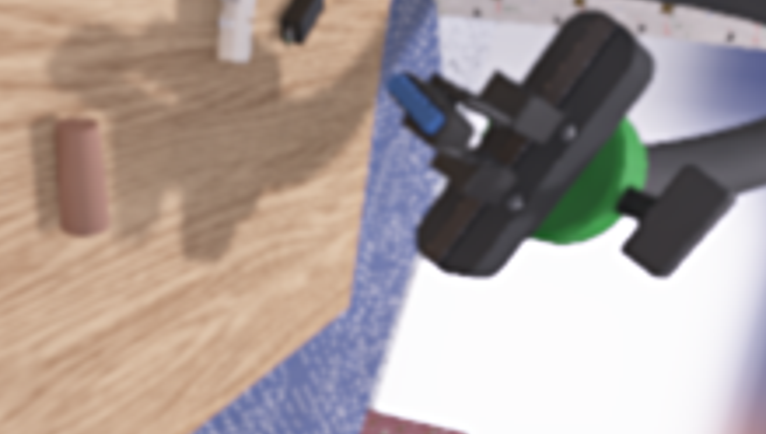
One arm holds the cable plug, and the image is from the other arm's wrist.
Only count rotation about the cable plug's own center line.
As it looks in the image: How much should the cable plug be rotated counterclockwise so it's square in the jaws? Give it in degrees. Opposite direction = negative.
8
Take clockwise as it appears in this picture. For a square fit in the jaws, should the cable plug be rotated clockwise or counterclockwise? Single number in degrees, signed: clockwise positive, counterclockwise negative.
-8
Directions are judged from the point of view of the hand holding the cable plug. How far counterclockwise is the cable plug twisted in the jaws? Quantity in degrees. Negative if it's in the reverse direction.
8
